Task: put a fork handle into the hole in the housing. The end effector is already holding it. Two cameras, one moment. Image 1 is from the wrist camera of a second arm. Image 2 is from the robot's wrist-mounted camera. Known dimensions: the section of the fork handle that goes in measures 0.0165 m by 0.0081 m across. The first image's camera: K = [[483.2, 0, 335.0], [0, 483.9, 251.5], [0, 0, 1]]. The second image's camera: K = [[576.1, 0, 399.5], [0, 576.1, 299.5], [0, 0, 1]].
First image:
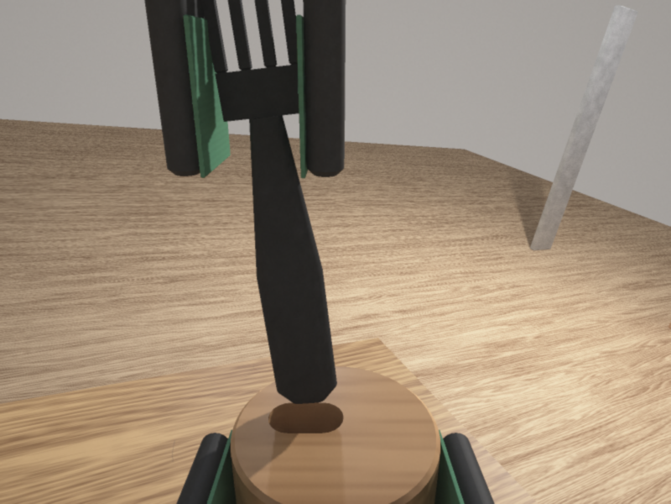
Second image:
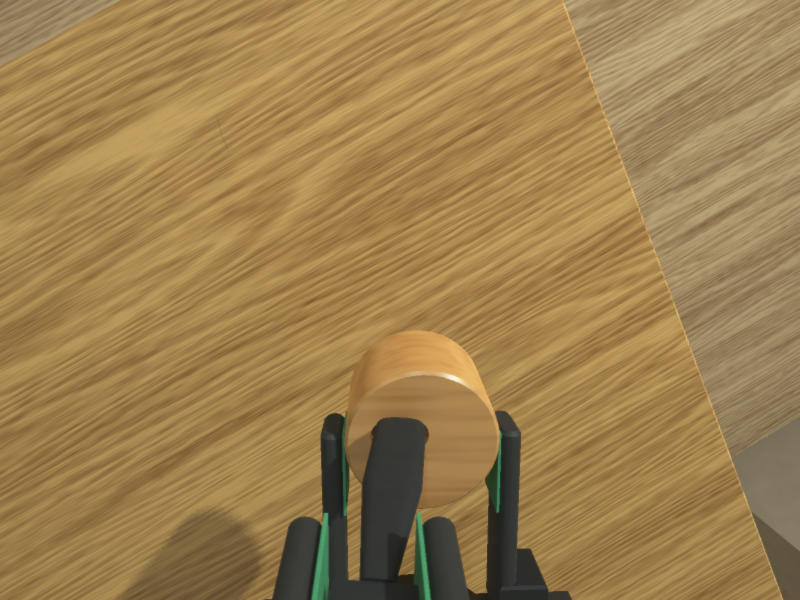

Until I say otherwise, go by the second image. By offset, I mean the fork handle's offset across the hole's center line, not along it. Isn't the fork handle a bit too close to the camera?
Yes

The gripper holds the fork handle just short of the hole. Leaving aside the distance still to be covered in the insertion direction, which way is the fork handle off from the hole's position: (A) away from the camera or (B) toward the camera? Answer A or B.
B

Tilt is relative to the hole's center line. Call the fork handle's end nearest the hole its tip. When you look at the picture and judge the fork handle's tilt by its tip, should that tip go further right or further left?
The tip should go further left.

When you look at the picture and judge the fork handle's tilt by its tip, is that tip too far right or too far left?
The tip is too far right.

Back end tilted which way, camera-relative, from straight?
Toward the camera.

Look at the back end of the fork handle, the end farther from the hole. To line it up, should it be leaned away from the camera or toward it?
Away

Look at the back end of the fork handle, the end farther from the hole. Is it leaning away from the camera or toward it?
Toward it

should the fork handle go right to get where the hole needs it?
no
